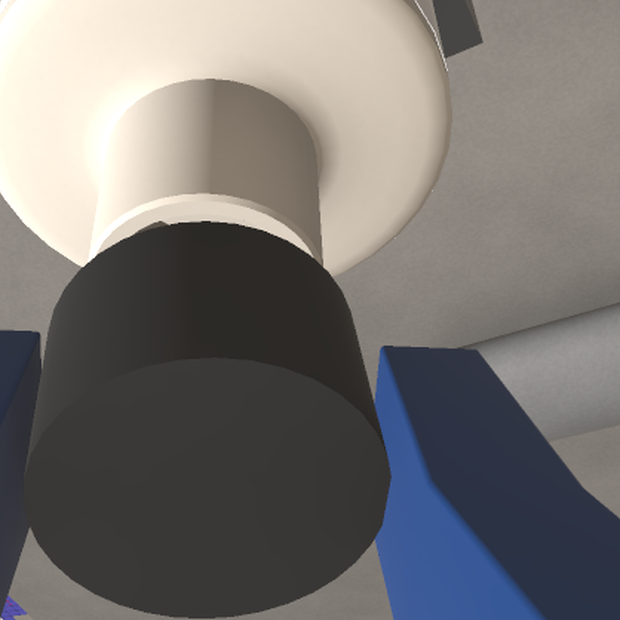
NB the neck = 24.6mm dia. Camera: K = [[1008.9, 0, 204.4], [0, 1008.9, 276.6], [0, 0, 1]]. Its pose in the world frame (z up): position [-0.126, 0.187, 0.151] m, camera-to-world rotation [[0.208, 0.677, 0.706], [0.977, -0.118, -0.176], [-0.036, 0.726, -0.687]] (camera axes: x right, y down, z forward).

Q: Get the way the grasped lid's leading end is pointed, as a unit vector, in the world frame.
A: [0.20, -0.11, -0.97]

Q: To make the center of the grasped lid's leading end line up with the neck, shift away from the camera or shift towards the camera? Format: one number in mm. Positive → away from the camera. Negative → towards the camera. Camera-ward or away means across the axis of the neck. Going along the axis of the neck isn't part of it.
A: 0.6

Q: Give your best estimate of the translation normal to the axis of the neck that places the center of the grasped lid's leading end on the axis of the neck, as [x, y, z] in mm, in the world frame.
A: [0.6, -0.1, 0.0]

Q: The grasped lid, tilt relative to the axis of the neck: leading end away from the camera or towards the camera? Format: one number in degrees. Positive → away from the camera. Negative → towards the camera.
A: 13

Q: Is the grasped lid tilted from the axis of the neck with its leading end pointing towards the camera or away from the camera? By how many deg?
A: 13° away

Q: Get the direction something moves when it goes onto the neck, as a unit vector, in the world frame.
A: [0.00, 0.00, -1.00]

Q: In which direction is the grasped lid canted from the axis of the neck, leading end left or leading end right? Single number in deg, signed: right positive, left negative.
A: -3

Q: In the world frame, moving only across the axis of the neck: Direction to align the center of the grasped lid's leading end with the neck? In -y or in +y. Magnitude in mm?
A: 0.1 mm -y
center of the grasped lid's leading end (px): [201, 351]
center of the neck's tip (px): [205, 285]
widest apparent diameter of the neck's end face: 227 px
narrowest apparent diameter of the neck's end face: 155 px
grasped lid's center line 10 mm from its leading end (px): [204, 420]
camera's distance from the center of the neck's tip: 10.5 cm
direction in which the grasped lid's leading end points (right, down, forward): [-0.03, -0.56, 0.83]
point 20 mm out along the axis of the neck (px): [197, 447]
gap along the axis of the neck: 9.3 mm
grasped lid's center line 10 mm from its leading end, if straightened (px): [197, 437]
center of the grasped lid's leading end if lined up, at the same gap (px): [201, 354]
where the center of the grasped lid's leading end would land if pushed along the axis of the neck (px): [205, 281]
